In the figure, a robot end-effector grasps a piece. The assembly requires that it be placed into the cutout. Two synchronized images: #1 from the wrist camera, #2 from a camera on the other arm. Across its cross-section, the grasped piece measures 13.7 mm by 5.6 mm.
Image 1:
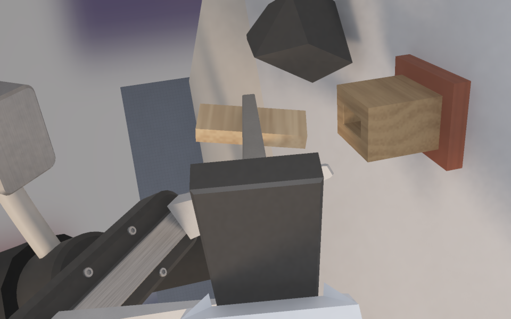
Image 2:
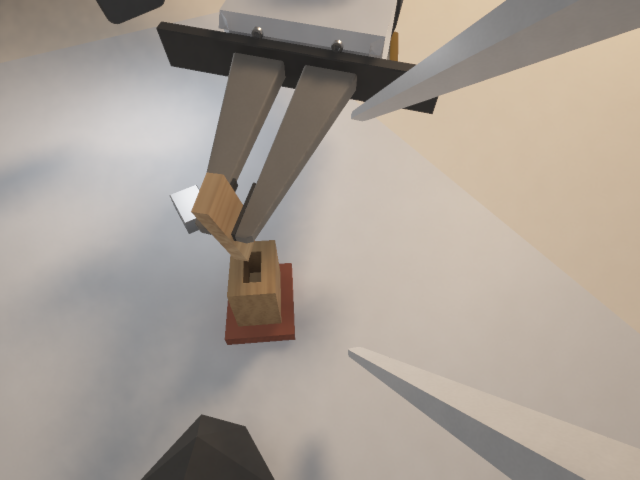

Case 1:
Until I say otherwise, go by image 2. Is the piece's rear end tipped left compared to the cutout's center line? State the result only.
yes
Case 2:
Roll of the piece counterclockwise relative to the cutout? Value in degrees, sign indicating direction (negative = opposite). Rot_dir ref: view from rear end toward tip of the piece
-19
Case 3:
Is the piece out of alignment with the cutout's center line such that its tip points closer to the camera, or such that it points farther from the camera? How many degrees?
farther, 11°
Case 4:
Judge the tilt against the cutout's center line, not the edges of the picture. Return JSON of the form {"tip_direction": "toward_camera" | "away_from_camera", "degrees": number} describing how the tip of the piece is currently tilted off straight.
{"tip_direction": "away_from_camera", "degrees": 11}
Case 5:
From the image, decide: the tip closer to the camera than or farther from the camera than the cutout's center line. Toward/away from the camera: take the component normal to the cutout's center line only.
closer
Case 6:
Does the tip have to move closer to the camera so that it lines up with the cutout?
no
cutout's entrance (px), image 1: (351, 121)
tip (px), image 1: (305, 129)
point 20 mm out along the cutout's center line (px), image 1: (296, 131)
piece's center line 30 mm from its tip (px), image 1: (217, 123)
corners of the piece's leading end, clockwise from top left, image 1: (305, 110), (307, 136), (305, 148), (303, 123)
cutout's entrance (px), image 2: (252, 266)
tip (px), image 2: (246, 243)
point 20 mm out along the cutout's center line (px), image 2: (244, 235)
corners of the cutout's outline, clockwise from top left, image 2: (244, 252), (261, 251), (260, 281), (242, 282)
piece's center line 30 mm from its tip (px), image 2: (216, 204)
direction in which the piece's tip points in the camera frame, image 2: [0.14, 0.41, 0.90]
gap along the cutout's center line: 16.4 mm
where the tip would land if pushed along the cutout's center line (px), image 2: (252, 268)
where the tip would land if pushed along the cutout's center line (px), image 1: (350, 121)
